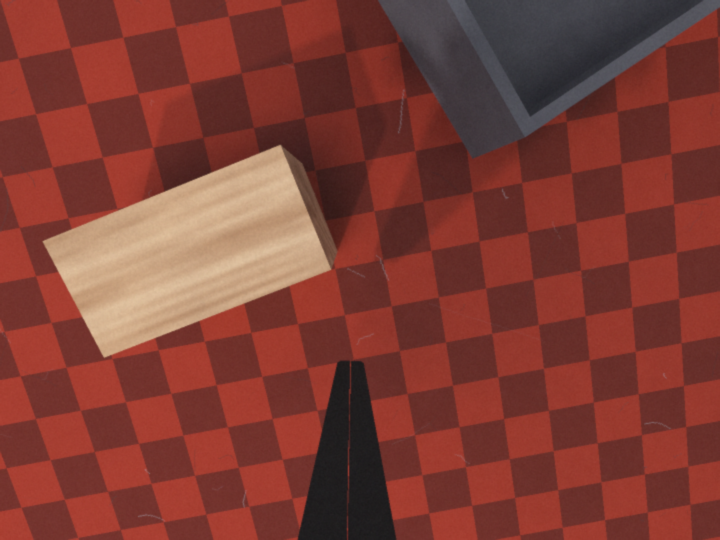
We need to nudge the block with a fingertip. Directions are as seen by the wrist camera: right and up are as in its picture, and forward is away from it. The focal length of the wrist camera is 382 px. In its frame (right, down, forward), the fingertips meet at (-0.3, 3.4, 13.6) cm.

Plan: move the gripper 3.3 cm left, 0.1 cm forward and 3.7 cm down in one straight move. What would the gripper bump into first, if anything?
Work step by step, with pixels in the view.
Path of the gripper's tip: (350, 364) to (257, 466)
Height above the table: 3.4 cm to 3.8 cm
Nothing is in the way.
Answer: Nothing
